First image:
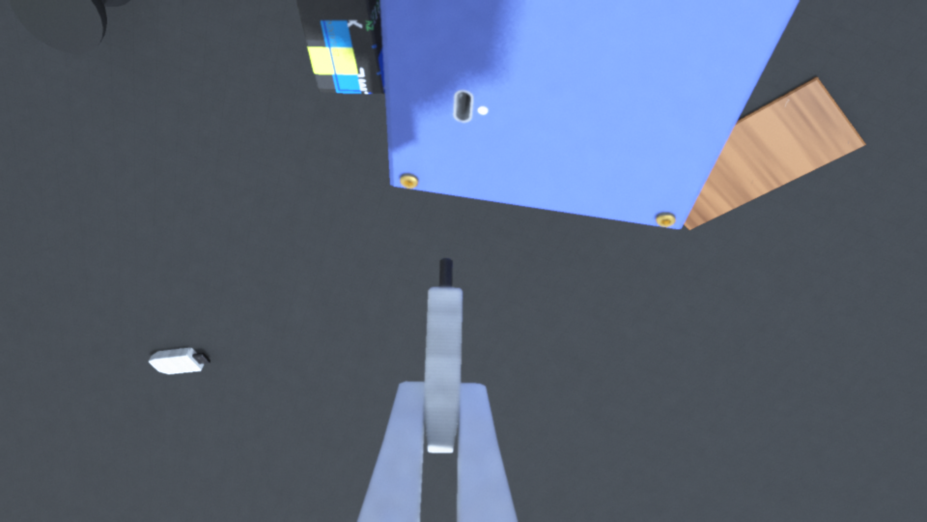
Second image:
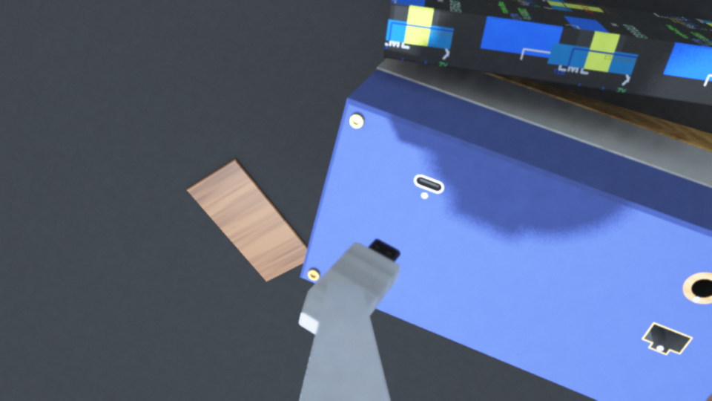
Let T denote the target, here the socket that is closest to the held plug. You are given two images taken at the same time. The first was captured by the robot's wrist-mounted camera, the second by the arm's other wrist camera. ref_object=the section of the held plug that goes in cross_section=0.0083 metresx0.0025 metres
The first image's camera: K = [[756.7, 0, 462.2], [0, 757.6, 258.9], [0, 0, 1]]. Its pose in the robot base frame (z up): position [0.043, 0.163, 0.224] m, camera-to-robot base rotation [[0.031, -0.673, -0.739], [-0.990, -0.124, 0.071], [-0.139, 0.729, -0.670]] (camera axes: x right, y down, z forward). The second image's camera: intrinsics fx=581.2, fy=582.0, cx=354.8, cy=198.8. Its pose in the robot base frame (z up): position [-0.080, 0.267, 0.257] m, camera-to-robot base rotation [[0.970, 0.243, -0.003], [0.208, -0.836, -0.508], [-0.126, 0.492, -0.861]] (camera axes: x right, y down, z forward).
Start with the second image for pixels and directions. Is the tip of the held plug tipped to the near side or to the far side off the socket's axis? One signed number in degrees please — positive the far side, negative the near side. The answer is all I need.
-8.7
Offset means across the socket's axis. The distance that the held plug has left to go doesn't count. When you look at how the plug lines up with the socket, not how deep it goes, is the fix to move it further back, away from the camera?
No
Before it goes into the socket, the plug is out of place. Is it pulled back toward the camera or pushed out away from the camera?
Pushed out
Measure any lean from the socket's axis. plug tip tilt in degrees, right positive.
10.2
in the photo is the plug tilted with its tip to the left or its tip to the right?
right
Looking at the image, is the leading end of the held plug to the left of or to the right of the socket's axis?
Left
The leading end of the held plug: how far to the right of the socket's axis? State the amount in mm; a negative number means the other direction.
-3.3
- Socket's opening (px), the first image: (463, 106)
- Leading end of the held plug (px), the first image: (446, 265)
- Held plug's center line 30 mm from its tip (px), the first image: (441, 417)
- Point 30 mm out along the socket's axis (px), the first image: (440, 215)
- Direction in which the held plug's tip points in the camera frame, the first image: [0.02, -0.93, 0.36]
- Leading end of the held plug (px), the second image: (387, 247)
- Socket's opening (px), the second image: (428, 183)
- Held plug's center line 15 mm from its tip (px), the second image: (361, 278)
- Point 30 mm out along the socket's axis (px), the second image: (409, 227)
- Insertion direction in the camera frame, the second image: [0.29, -0.44, 0.85]
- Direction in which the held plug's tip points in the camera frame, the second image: [0.49, -0.47, 0.73]
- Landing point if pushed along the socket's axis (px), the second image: (416, 187)
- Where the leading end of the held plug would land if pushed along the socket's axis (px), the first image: (474, 119)
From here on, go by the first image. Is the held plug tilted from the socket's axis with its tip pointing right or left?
Left
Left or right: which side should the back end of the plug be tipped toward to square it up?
Left
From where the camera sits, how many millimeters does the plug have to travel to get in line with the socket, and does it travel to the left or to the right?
3.0 mm, to the left
